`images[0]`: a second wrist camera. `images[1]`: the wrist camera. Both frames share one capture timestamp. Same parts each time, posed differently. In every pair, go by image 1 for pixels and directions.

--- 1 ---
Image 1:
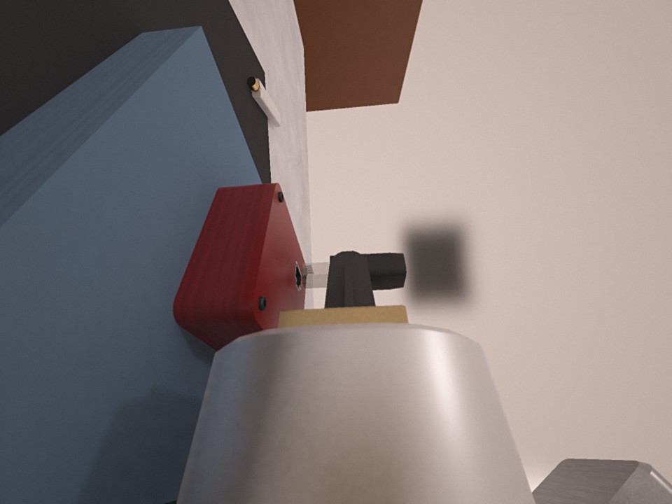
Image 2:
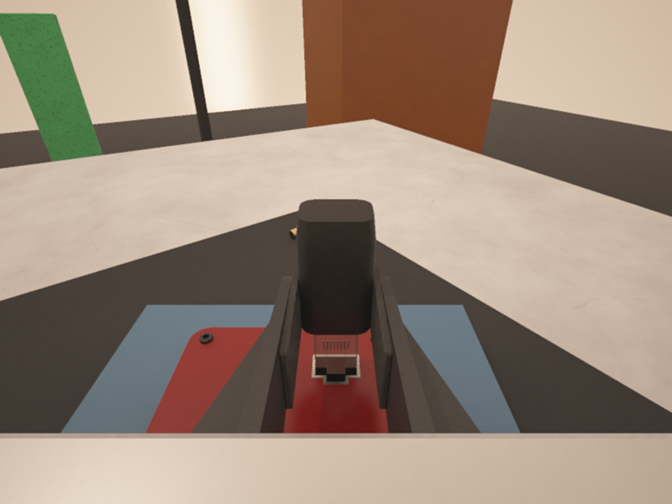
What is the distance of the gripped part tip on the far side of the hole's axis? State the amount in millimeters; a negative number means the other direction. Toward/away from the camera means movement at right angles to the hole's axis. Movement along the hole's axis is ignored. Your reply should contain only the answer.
0.0

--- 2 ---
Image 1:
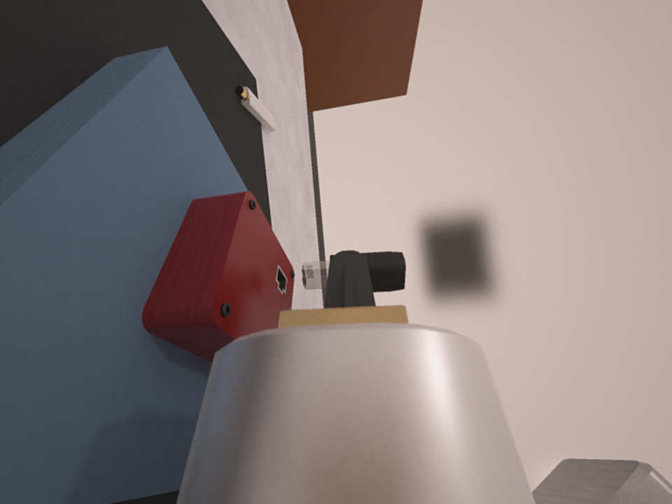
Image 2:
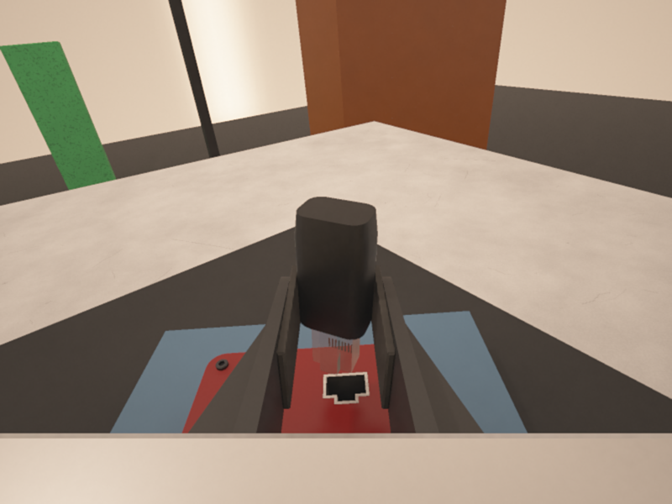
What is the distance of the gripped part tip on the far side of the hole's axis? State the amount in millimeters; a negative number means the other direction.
-1.9

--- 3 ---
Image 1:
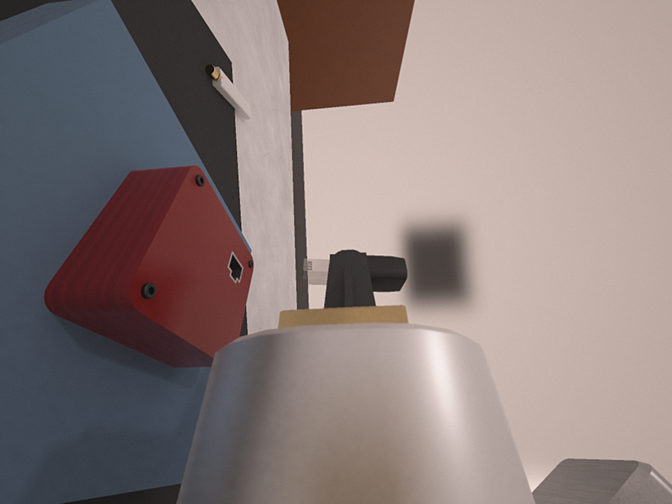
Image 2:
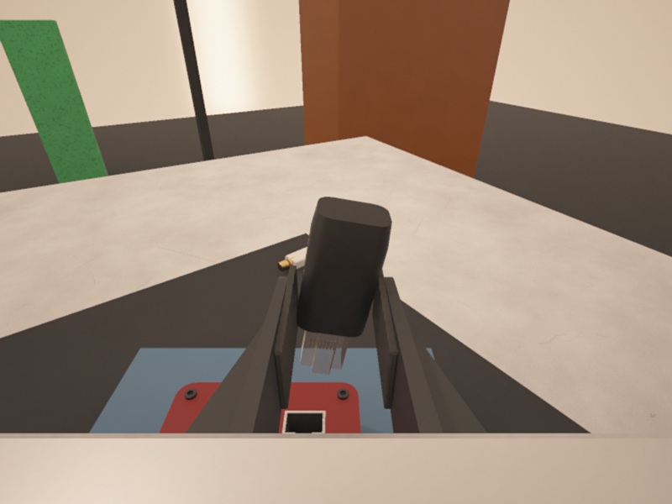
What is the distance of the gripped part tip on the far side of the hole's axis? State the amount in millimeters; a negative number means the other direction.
5.0

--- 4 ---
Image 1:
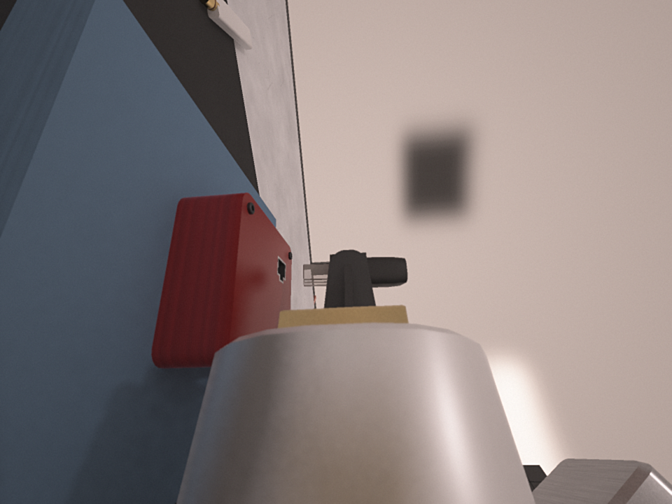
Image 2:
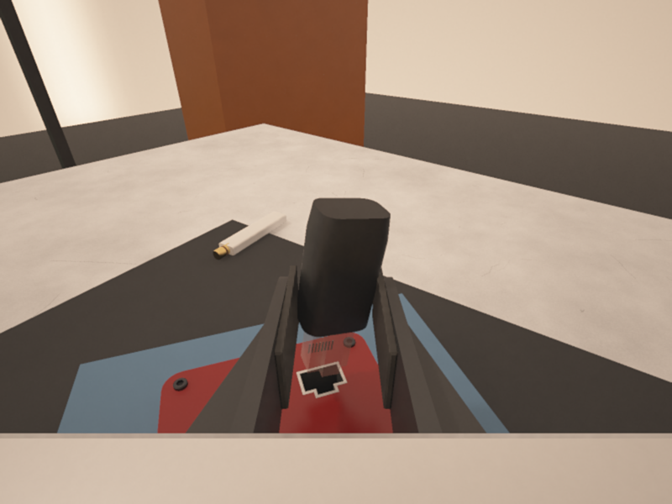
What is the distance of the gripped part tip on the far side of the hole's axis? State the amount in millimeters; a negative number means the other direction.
-0.8

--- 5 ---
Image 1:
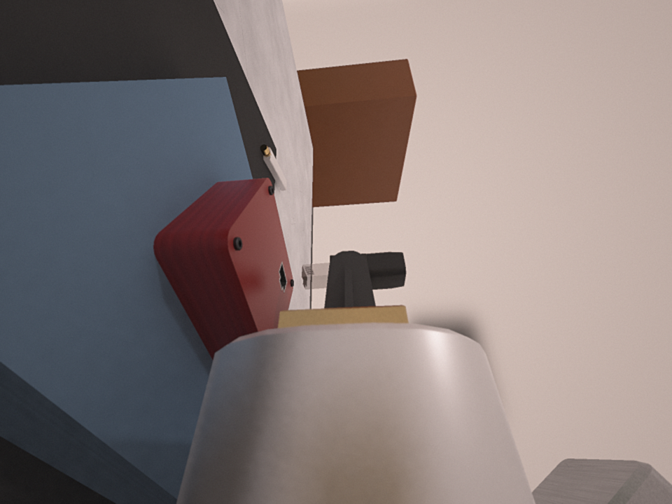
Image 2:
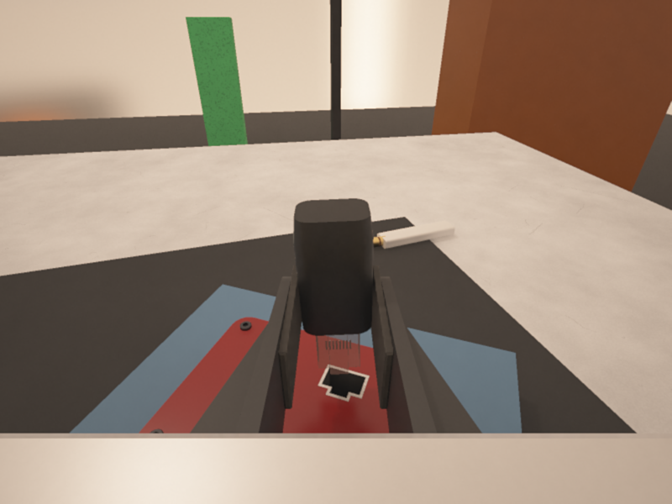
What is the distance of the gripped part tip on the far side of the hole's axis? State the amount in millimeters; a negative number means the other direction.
-2.2
